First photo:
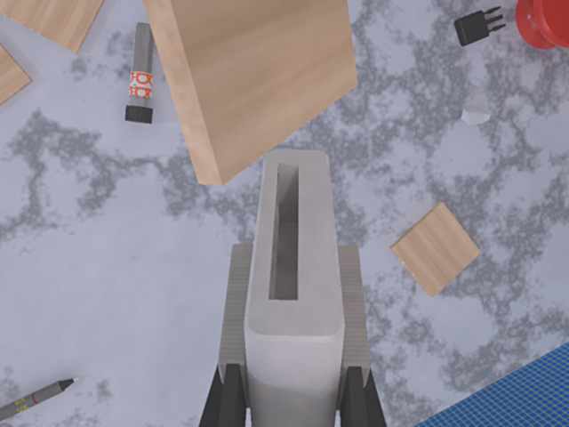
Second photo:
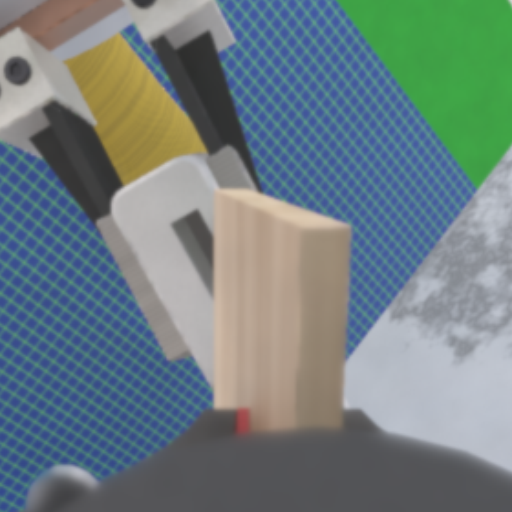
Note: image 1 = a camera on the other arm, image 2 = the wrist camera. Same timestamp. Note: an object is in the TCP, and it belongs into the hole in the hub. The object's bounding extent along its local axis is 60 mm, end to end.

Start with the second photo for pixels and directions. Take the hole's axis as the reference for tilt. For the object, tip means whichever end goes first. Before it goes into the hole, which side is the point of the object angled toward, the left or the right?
It's angled toward the left.
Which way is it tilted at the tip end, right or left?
left
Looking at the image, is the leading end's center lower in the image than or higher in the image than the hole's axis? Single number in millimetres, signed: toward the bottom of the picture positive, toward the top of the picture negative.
-3.7
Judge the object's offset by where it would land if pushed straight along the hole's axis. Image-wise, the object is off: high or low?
High
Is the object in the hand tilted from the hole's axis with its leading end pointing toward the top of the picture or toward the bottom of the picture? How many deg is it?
Up, 1°
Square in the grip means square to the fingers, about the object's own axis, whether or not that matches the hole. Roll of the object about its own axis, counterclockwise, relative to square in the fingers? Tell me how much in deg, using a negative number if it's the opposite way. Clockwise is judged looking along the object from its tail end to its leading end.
-1
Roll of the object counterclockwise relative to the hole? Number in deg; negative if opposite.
-29
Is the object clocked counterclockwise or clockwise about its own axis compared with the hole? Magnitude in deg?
Clockwise, 29°
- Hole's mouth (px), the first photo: (286, 218)
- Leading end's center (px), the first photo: (292, 126)
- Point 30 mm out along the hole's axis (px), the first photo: (286, 116)
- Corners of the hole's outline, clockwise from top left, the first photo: (278, 162), (298, 162), (298, 300), (268, 299)
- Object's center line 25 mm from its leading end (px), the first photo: (269, 11)
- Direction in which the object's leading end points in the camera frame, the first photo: [0.20, 0.87, 0.46]
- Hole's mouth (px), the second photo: (255, 344)
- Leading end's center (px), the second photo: (230, 359)
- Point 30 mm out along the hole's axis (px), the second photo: (250, 379)
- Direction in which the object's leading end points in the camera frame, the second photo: [-0.20, -0.30, 0.93]
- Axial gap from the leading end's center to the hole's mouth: 29.9 mm
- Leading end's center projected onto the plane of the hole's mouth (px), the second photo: (237, 327)
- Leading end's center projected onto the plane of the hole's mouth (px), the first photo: (291, 229)
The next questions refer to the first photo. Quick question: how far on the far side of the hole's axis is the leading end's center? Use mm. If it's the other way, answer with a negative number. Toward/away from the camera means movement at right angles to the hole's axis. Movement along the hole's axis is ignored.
-5.0
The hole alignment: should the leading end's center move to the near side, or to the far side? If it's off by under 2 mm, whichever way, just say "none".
Far side
